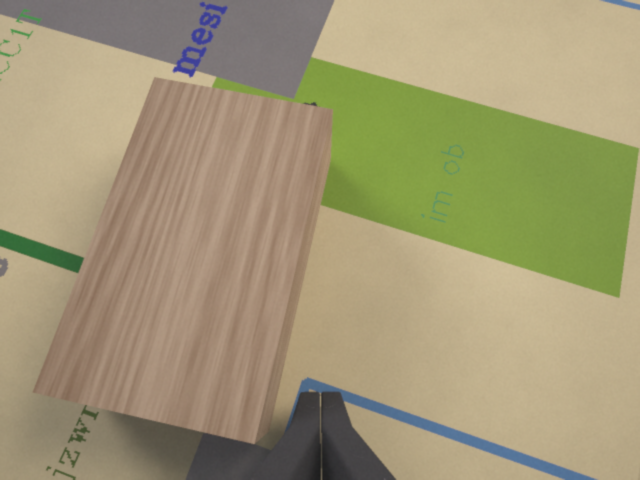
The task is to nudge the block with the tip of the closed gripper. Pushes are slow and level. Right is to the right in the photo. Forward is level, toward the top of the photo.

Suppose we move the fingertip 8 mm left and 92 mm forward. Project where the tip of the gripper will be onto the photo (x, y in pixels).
(299, 159)

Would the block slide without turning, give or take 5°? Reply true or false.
false
